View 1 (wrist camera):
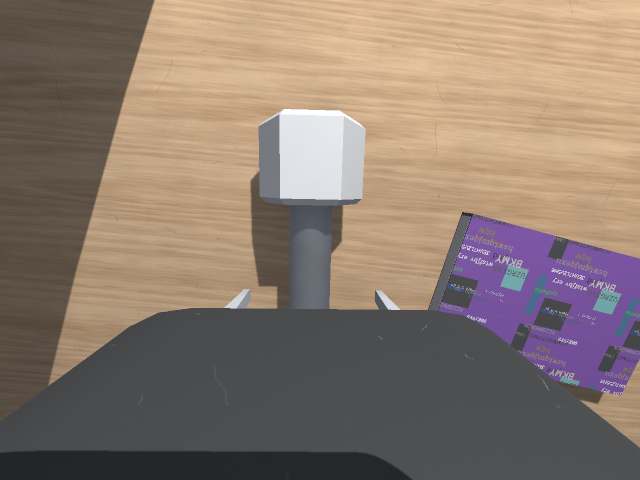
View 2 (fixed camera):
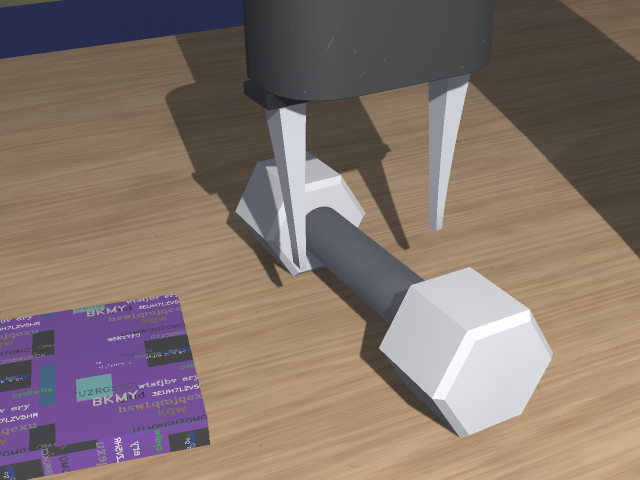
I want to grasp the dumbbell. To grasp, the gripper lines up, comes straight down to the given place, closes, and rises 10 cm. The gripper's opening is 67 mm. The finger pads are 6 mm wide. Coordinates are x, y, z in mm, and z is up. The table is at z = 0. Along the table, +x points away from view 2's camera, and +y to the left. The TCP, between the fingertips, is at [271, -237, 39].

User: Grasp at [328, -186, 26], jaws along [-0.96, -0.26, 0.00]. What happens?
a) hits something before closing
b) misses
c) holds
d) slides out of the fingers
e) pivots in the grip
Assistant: d
